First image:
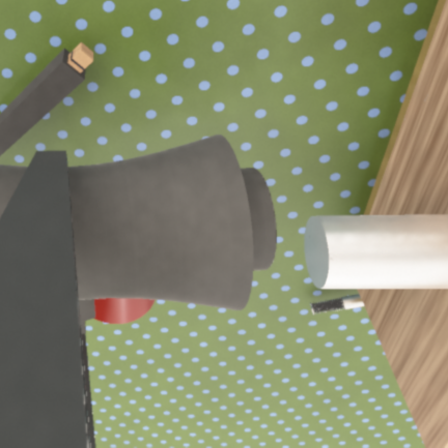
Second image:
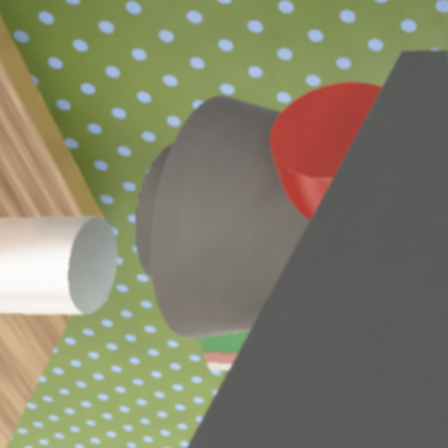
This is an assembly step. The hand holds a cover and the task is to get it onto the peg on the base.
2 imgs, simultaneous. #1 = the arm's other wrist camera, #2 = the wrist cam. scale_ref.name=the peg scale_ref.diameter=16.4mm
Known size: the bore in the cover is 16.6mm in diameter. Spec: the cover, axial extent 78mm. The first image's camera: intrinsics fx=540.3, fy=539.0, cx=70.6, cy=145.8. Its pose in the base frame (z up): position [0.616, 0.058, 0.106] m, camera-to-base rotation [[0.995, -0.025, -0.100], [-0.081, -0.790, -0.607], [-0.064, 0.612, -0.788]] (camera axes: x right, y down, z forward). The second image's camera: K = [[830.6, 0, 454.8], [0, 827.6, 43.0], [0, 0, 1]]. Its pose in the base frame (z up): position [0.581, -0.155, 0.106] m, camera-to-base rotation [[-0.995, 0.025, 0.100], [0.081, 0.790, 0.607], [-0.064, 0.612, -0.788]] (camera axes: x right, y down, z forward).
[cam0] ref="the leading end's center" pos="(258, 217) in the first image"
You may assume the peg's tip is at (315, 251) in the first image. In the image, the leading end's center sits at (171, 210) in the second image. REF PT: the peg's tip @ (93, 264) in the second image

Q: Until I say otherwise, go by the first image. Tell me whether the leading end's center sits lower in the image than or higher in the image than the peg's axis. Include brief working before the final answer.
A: Leading end at (258, 217), peg at (315, 251)
Gap along the axis ≈ 10.4 mm
Pushed straight on, it lands at (301, 217)
Its miss has a component of 34.5 px toward the top of the picture
Scale that way ≈ 4.25 px/mm
Offset = 34.5 / 4.25 = 8.1 mm
Answer: Higher
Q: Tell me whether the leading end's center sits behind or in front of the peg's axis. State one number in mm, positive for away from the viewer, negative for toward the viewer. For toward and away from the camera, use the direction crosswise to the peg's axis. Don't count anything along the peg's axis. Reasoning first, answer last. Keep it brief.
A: The first image: leading end at (258, 217), peg at (315, 251)
The second image: leading end at (171, 210), peg at (93, 264)
Let g be the gap along the axis, d the offset away from the first image's camera, and s the offset downward in the first image
s ≈ -8.1 mm
In the first image it looks 12.4 mm out along the axis: 0.95 g + 0.31 d + 0.01 s = 12.4
In the second image it looks -9.7 mm across the axis (down is positive): -0.99 d + 0.17 s = -9.7
Solving: g = 10.4 mm, d = 8.4 mm
Answer: +8.4
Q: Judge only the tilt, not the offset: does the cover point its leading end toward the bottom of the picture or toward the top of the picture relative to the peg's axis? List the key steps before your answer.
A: Leading end at (258, 217)
30 mm back along its center line: (138, 227)
If it were straight, that would be at (137, 219)
The difference has a component of 8.1 px toward the bottom of the picture
At about 3.99 px/mm, that's 8.1 / 3.99 = 2.0 mm
Its back end leans asin(2.0 / 30) = 4° that way, so its leading end points toward the top of the picture
Answer: Up
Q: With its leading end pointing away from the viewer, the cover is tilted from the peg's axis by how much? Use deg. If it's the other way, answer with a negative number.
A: +4
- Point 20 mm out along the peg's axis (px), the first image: (226, 252)
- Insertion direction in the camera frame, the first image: [0.99, -0.03, -0.10]
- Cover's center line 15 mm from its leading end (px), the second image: (248, 216)
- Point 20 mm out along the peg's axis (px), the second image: (204, 264)
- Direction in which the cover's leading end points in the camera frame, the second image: [-0.98, -0.04, 0.17]
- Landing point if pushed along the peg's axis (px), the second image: (118, 210)
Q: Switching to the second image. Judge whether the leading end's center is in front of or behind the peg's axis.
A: Behind
